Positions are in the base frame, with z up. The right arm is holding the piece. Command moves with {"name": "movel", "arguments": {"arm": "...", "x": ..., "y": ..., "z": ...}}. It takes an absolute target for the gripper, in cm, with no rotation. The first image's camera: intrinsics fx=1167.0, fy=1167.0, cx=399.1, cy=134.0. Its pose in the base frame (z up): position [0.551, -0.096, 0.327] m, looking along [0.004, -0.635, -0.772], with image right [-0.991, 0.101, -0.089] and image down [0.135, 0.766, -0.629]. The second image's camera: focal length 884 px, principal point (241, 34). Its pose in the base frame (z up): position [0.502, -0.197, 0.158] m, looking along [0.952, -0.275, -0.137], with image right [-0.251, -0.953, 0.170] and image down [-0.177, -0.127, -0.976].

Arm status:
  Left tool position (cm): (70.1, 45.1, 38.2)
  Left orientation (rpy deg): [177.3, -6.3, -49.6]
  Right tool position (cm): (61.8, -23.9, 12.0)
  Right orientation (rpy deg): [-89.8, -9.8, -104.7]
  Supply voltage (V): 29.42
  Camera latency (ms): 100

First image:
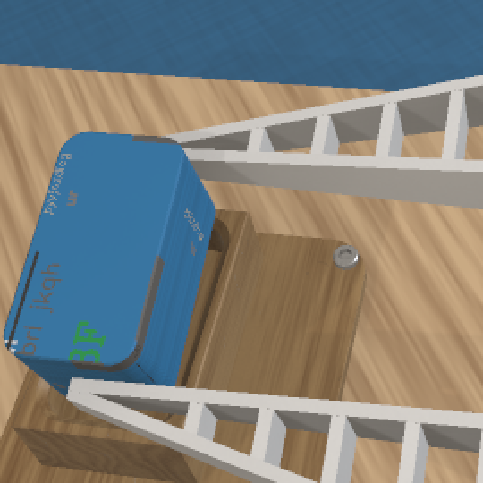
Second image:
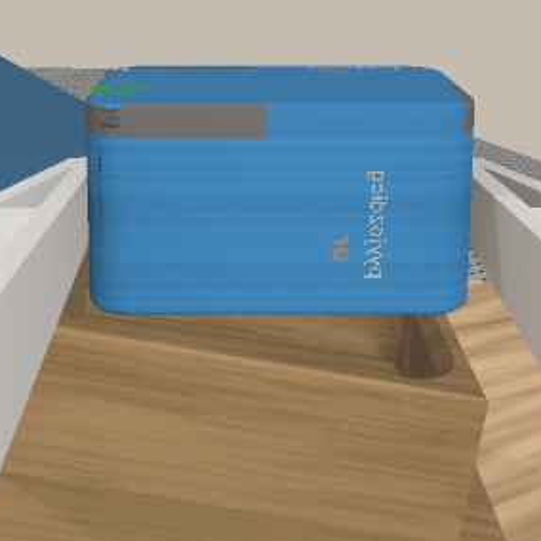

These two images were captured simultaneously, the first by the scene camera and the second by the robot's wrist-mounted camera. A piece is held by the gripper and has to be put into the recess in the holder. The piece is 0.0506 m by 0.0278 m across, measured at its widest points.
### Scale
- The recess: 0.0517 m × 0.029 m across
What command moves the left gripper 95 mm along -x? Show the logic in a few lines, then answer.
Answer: Now at (70.1, 45.1, 38.2)
Move by (-9.5, 0.0, 0.0)
x: 70.1 - 9.5 = 60.6
y: 45.1 + 0.0 = 45.1
z: 38.2 + 0.0 = 38.2
Final answer: {"name": "movel", "arguments": {"arm": "left", "x": 60.6, "y": 45.1, "z": 38.2}}
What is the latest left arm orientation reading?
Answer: [177.3, -6.3, -49.6]
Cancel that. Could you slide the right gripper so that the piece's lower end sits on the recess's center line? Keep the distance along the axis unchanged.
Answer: {"name": "movel", "arguments": {"arm": "right", "x": 61.9, "y": -23.6, "z": 12.0}}
